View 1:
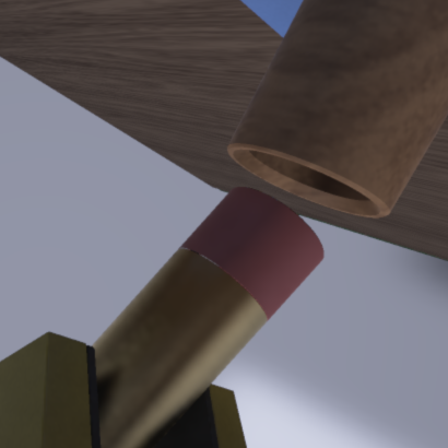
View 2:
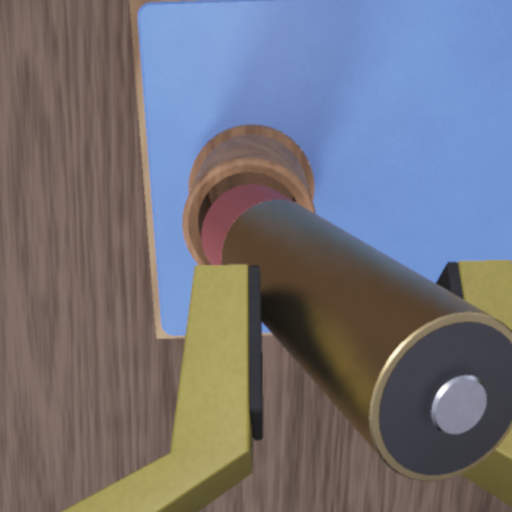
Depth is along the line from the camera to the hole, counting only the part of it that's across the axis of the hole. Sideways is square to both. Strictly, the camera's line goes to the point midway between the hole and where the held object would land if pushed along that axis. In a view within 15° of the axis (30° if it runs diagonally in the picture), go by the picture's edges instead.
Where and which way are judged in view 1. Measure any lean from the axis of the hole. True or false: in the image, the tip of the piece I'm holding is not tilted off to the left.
True
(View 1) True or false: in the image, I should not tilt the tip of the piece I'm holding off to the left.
False
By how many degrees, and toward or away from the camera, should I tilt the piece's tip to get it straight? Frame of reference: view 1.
14 degrees, toward the camera.
